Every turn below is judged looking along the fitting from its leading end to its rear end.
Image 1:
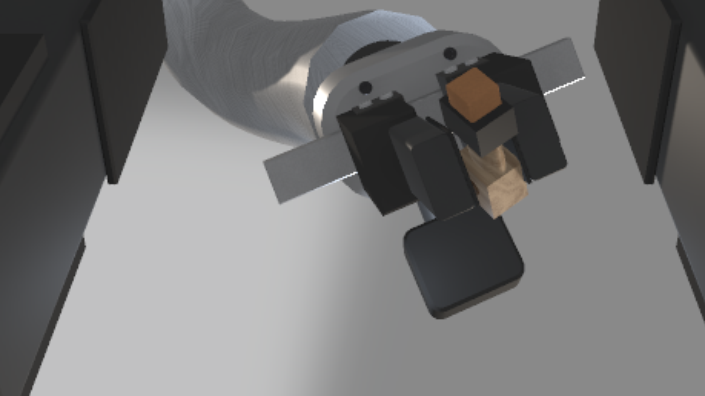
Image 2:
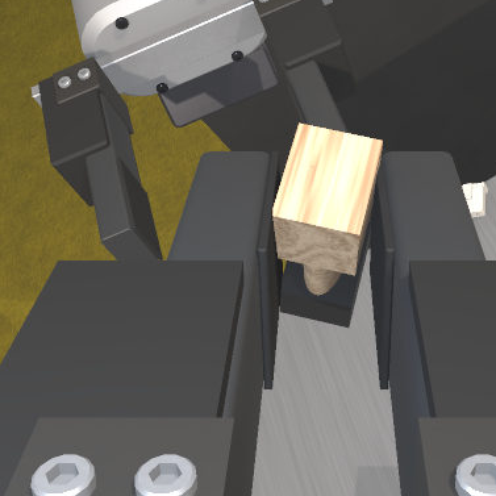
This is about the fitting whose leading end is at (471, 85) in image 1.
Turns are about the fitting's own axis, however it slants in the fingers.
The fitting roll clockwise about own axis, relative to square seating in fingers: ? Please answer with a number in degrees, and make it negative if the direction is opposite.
-14

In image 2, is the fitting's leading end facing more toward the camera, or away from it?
Away
